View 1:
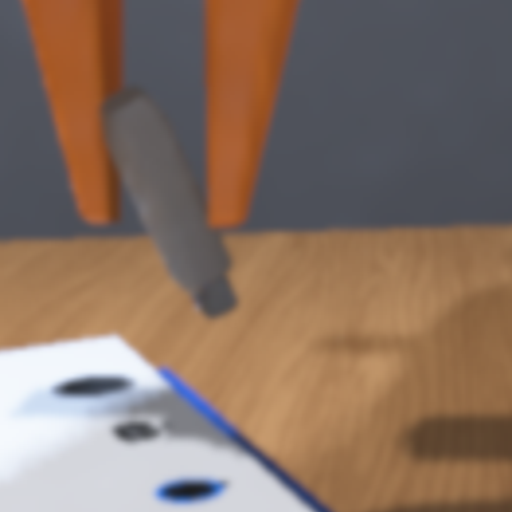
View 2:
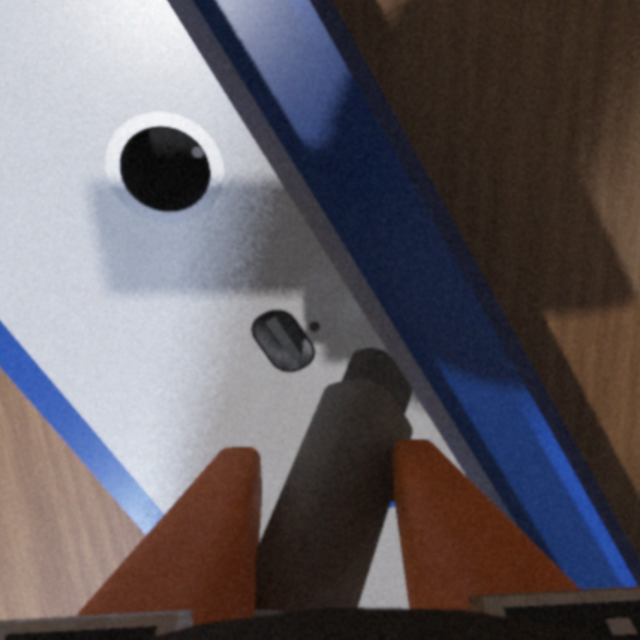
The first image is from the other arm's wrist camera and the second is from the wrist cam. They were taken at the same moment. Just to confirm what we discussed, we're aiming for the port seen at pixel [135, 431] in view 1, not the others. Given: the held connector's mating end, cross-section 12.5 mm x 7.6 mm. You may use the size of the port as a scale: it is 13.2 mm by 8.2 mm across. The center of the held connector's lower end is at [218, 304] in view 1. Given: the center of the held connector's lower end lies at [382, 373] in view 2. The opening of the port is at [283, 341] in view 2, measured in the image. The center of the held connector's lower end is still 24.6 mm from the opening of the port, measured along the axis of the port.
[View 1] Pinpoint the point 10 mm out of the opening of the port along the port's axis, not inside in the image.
[130, 385]

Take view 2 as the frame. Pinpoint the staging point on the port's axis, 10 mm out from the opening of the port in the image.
[279, 369]

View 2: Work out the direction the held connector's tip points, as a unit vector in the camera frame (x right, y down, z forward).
[0.28, -0.66, 0.70]

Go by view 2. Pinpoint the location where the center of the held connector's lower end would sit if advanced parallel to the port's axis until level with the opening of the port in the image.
[379, 302]

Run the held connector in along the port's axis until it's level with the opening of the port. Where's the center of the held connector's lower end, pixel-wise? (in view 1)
[226, 419]

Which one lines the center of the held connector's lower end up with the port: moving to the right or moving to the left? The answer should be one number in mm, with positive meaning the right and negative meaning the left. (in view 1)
-20

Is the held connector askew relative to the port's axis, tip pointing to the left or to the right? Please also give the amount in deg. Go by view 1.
Right, 20°

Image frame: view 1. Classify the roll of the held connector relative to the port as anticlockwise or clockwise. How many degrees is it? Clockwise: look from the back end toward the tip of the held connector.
Clockwise, 1°

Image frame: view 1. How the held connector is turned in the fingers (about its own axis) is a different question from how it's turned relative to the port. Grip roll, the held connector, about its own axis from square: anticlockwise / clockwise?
Anticlockwise

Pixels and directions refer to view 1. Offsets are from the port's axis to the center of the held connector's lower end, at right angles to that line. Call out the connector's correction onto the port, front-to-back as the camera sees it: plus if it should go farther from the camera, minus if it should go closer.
-4 mm

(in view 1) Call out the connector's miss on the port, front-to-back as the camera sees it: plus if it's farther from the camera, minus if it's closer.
+4 mm

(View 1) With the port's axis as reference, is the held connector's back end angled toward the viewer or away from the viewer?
Toward

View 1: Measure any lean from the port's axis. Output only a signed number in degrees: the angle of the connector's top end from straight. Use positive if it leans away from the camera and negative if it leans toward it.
-12

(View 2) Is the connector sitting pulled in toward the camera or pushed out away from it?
Pulled in toward the camera, 10 mm.
